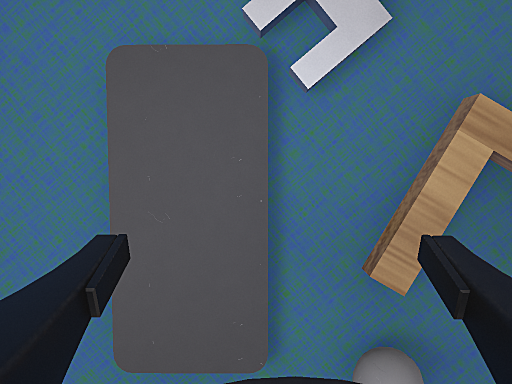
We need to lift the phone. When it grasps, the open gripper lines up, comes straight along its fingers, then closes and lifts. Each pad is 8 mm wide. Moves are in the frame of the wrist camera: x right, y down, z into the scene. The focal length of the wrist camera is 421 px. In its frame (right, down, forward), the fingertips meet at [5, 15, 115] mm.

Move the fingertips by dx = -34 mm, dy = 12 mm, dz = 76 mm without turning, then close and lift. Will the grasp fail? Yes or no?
No

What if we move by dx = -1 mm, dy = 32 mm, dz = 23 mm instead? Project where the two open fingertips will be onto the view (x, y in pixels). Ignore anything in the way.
[148, 334] and [389, 335]

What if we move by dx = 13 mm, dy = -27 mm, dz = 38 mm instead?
[196, 159] and [414, 159]

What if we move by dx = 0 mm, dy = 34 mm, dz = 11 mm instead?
[140, 355] and [404, 356]
